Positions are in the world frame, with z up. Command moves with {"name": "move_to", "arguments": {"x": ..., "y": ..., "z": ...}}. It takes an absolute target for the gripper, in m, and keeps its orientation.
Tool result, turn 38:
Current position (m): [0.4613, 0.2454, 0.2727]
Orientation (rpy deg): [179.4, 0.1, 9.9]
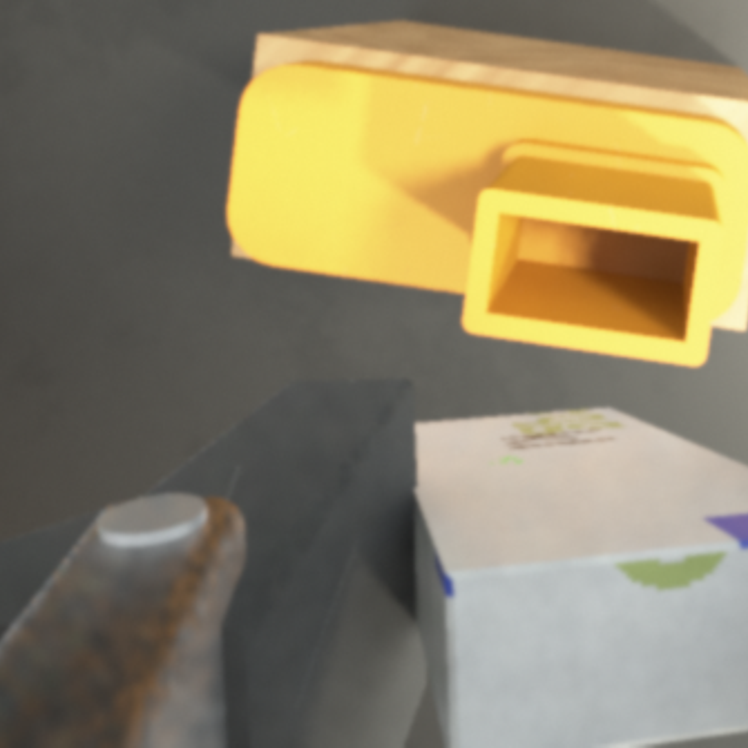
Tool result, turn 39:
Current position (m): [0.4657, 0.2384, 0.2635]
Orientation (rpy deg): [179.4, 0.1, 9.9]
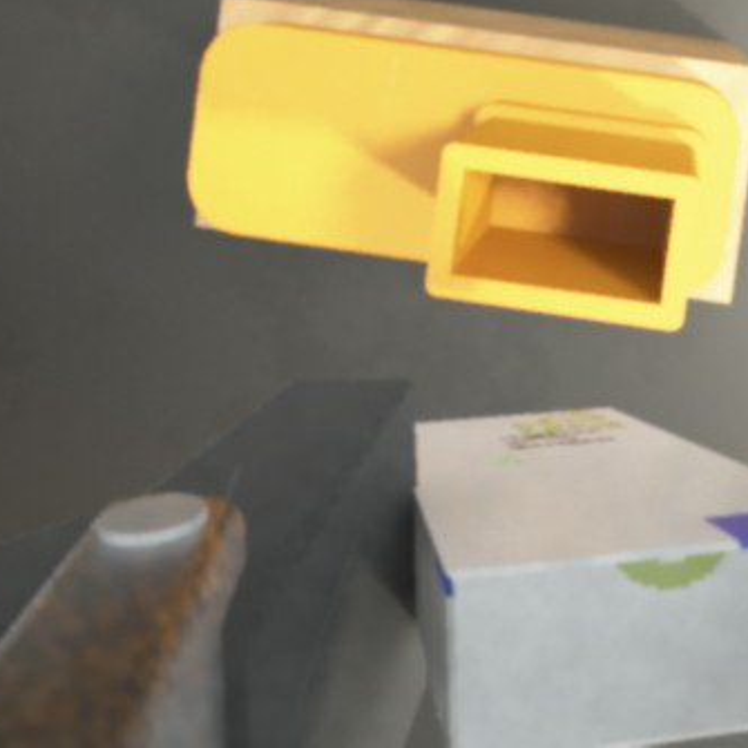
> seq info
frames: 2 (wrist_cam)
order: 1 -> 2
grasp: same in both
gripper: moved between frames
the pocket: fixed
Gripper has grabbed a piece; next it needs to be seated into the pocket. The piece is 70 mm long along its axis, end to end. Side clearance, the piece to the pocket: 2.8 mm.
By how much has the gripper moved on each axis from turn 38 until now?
[0.0044, -0.0070, -0.0092]

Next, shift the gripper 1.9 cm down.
{"name": "move_to", "arguments": {"x": 0.4657, "y": 0.2384, "z": 0.2445}}
